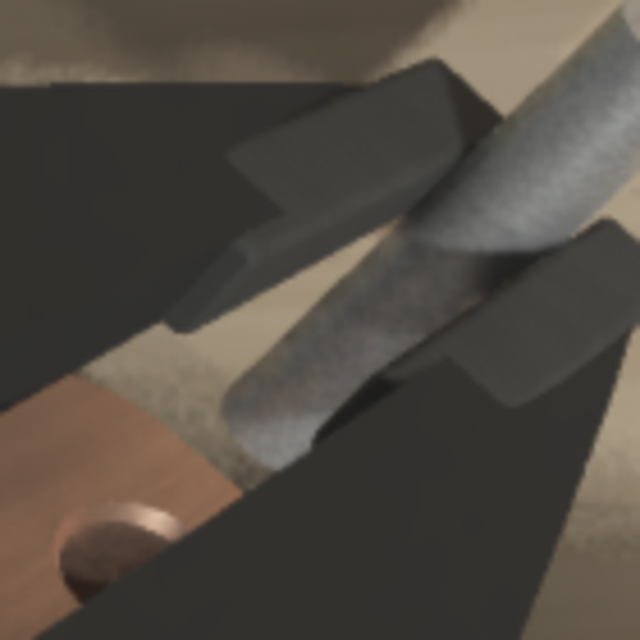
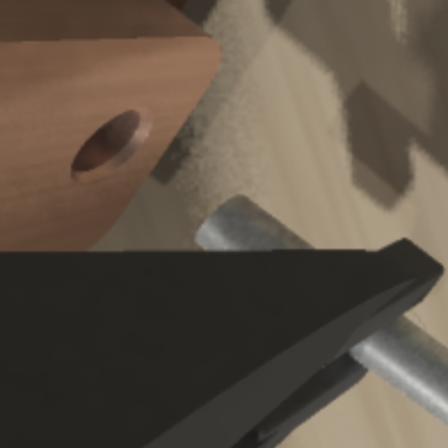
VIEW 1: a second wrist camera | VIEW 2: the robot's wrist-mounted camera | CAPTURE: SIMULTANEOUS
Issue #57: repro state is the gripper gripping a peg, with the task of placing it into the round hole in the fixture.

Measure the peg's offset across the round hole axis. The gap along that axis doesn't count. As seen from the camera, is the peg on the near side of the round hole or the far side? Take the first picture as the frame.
far
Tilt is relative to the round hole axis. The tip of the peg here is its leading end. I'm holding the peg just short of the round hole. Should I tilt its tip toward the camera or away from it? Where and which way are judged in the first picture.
Away from the camera.
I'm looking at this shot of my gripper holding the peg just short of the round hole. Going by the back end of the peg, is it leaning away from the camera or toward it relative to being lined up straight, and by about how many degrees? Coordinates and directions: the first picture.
Away from the camera, 2°
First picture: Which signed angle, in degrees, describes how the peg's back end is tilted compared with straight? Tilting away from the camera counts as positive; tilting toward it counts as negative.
+2°
